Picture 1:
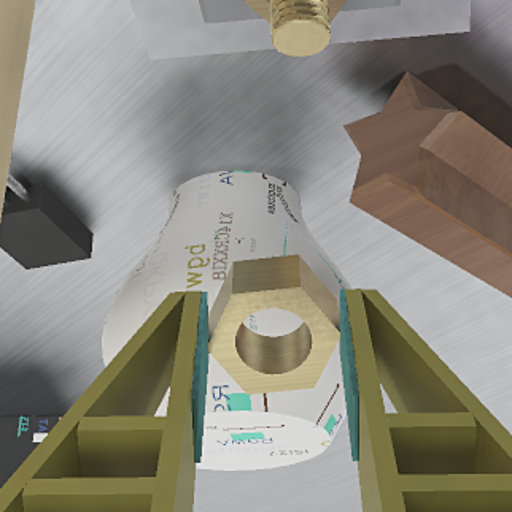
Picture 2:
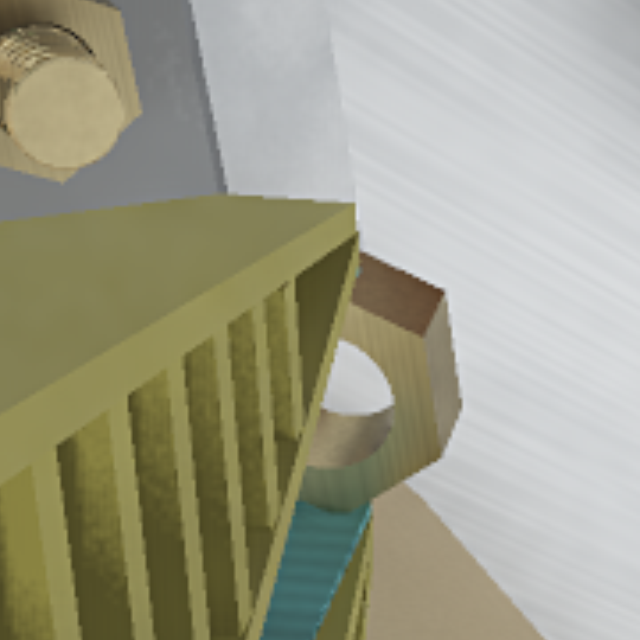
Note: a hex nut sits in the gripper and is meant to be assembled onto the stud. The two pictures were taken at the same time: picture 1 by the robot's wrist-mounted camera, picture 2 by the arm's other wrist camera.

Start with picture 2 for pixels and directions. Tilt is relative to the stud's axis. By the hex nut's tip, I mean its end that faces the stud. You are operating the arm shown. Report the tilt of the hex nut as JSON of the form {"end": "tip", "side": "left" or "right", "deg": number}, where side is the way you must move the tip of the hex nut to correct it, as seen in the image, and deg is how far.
{"end": "tip", "side": "left", "deg": 33}
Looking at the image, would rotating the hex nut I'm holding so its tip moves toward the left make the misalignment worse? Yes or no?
No
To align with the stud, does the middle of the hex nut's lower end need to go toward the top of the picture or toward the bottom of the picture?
up
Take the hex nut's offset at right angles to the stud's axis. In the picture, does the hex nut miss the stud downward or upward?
It misses downward in the picture.
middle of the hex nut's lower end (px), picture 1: [272, 305]
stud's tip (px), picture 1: [301, 39]
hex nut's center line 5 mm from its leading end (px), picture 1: [273, 331]
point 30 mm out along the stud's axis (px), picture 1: [313, 253]
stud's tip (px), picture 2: [67, 115]
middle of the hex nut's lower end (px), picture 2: [346, 350]
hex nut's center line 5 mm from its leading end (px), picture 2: [327, 387]
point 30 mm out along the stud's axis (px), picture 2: [205, 278]
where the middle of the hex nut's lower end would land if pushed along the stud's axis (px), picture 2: [179, 167]
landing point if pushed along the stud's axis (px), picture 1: [266, 72]
